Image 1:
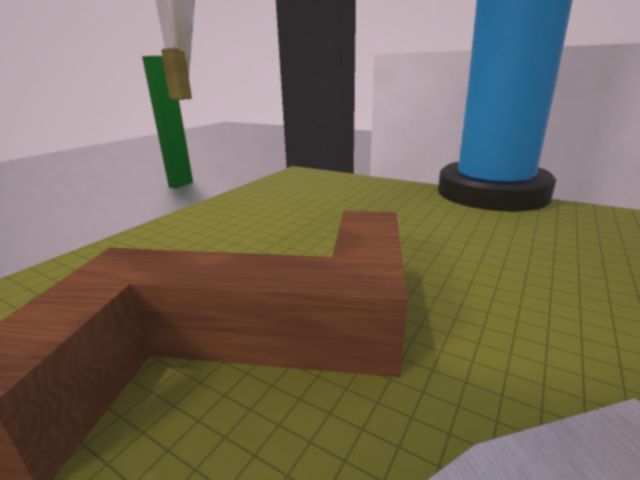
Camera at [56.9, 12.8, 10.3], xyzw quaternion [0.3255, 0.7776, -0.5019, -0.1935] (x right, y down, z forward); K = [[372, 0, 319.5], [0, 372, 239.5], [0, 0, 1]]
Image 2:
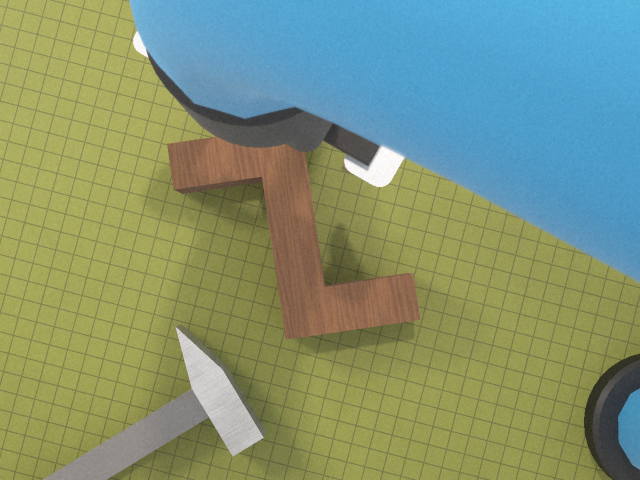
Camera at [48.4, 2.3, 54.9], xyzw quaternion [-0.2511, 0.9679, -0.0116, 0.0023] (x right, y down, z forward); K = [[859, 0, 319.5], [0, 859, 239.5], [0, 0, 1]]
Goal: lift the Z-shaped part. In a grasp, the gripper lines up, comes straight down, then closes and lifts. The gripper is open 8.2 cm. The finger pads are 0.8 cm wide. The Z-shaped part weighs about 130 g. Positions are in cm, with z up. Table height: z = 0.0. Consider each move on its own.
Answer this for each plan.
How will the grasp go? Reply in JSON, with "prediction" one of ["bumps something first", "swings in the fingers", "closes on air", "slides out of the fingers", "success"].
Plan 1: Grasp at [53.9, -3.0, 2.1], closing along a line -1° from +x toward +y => {"prediction": "slides out of the fingers"}
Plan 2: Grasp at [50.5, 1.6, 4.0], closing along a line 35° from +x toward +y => {"prediction": "closes on air"}
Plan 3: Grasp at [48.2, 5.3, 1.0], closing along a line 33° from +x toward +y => {"prediction": "bumps something first"}
